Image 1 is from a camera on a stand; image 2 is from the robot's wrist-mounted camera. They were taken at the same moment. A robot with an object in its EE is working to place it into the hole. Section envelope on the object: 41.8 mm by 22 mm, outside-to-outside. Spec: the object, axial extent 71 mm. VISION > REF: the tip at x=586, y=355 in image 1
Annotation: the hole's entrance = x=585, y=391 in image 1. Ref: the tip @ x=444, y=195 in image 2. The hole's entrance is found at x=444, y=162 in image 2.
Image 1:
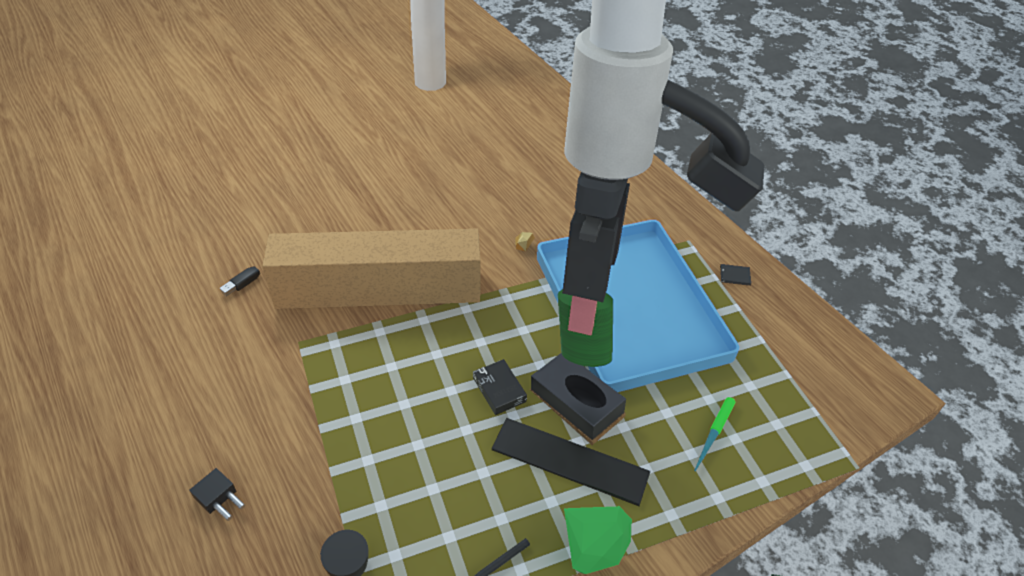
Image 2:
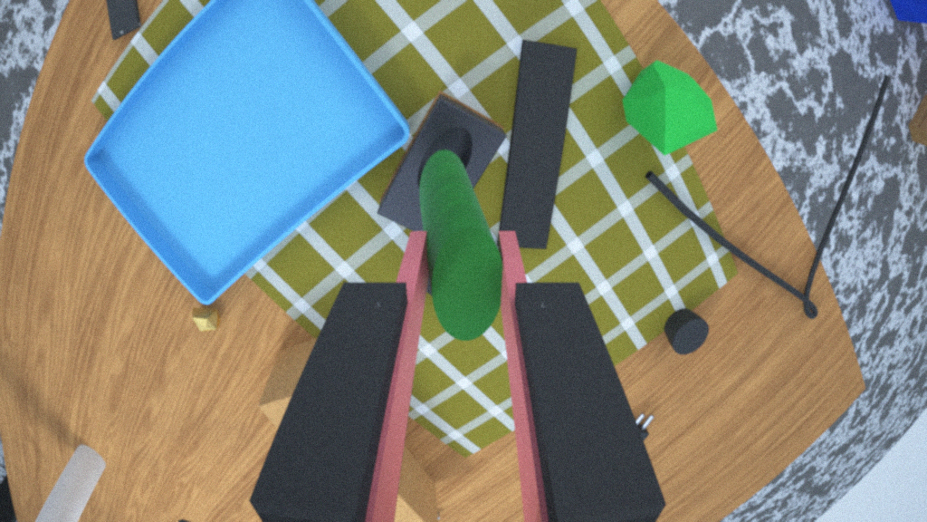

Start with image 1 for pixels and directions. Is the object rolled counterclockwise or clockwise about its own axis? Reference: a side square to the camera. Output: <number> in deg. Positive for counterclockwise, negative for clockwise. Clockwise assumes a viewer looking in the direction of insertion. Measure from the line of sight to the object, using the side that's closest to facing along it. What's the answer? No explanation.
-13.7

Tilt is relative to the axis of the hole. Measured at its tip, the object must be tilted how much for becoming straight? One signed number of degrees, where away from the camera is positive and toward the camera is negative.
-4.1°

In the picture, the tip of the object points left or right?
right

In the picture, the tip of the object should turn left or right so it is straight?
left

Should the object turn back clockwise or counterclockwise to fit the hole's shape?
clockwise

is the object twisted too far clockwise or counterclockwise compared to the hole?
counterclockwise

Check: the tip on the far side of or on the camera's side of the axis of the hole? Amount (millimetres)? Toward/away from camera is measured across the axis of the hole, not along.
Far side, 1.1 mm

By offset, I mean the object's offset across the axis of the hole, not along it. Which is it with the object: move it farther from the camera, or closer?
Move it closer to the camera, 1.1 mm.

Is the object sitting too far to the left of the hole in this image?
Yes
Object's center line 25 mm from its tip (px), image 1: x=586, y=335
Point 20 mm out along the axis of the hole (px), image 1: x=586, y=376
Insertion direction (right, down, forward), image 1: [0.02, 0.71, 0.71]
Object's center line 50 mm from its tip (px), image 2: x=459, y=253
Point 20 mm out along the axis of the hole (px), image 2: x=445, y=174
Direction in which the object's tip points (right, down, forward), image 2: [-0.15, -0.52, 0.84]
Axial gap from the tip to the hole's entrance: 45.4 mm
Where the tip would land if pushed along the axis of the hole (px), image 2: x=442, y=165
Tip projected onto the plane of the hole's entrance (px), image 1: x=584, y=389

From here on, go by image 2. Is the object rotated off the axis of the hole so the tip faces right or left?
Left

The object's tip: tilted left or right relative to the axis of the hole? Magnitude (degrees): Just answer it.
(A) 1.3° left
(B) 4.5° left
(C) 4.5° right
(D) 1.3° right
B
